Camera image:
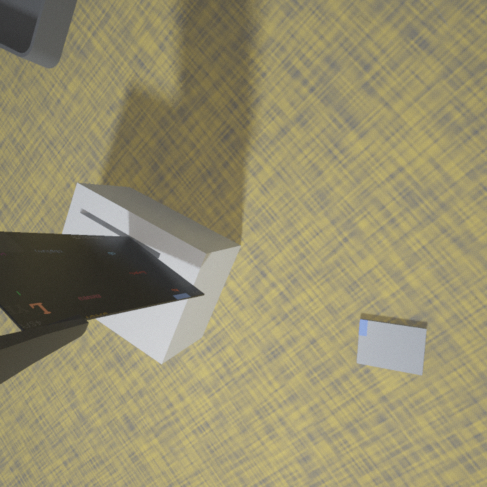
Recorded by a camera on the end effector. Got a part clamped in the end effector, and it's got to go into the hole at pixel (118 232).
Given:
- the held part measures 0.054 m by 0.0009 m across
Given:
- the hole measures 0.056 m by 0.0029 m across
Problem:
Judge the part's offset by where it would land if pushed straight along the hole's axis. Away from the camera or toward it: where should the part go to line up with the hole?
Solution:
Away from it
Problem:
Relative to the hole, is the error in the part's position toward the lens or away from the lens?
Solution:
Toward the lens
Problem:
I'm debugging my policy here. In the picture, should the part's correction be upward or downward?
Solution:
Upward
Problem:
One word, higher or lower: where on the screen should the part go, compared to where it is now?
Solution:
higher
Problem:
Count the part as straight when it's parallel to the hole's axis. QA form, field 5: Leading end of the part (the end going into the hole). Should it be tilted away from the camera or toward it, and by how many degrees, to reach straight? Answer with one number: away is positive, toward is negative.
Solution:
3°
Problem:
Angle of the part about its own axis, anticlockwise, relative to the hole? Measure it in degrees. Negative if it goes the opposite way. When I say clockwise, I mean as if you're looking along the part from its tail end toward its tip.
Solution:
-4
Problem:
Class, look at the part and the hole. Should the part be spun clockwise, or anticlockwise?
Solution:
anticlockwise
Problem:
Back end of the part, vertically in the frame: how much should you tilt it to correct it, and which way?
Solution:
6°, down
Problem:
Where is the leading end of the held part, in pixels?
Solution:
(164,264)
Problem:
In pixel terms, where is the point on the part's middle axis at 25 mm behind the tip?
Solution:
(127,266)
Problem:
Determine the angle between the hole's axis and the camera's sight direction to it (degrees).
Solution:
41
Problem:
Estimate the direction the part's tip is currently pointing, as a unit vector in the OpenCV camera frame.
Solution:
[0.43, 0.02, 0.90]
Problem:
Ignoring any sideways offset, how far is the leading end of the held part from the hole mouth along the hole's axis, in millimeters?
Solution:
3.1 mm
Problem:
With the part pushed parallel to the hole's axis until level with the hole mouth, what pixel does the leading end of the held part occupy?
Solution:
(168,263)
